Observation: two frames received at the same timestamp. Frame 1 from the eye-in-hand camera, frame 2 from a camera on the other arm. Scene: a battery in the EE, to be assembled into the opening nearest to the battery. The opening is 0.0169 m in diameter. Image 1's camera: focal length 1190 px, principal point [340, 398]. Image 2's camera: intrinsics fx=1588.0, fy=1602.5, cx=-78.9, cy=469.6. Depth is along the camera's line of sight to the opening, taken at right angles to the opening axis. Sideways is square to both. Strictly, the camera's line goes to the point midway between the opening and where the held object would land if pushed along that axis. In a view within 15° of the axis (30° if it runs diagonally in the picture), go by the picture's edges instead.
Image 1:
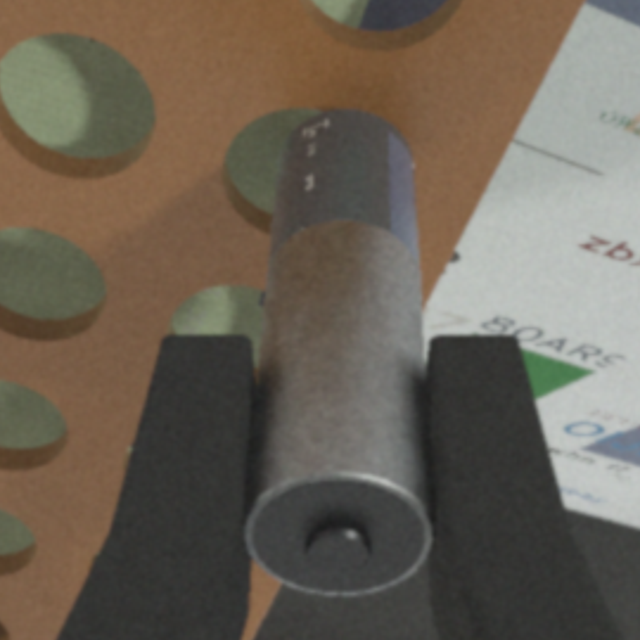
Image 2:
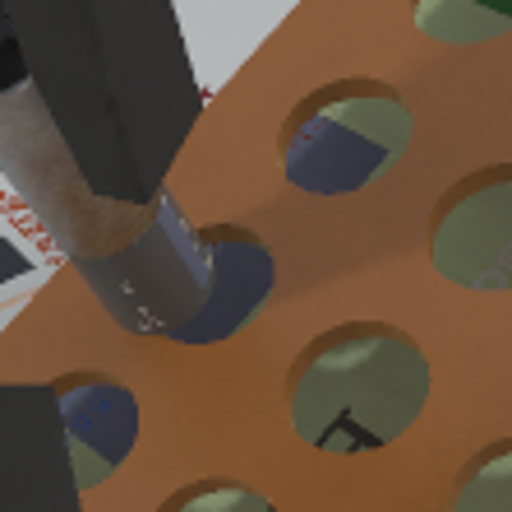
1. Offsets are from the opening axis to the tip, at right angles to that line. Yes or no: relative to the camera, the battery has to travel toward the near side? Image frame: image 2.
Yes

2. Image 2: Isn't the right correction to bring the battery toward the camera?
Yes

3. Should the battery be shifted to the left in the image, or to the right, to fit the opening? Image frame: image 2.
It should be shifted to the right.

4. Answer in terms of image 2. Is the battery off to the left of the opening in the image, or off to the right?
It's off to the left.

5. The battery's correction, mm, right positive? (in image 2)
5.1 mm
